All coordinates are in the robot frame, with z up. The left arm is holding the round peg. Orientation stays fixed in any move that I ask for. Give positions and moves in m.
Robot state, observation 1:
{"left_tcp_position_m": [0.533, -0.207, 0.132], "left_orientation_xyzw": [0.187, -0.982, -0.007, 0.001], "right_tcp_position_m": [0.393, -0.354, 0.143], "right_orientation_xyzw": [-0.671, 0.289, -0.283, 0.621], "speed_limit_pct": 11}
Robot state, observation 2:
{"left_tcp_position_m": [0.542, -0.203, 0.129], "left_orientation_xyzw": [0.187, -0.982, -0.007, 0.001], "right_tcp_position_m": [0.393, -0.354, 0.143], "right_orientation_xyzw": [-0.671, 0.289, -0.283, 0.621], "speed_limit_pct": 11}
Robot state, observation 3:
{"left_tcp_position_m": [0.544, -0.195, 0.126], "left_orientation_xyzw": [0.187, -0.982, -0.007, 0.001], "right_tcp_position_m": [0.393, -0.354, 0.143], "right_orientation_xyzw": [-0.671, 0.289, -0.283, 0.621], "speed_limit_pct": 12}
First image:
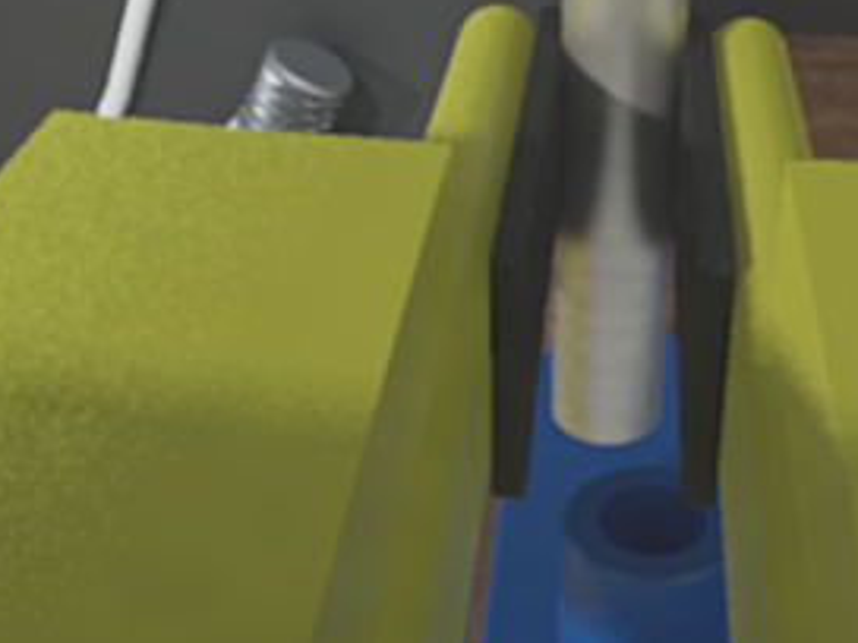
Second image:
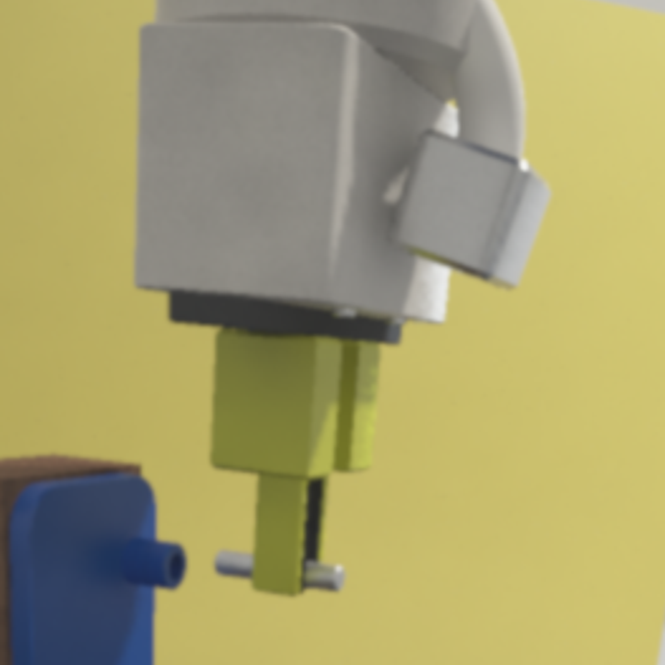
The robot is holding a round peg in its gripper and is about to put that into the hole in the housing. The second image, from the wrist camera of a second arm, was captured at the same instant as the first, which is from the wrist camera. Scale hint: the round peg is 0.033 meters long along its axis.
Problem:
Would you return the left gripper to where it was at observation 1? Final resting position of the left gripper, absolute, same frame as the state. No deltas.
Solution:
[0.533, -0.207, 0.132]
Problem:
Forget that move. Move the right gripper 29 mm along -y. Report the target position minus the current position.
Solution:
[0.000, -0.029, 0.000]
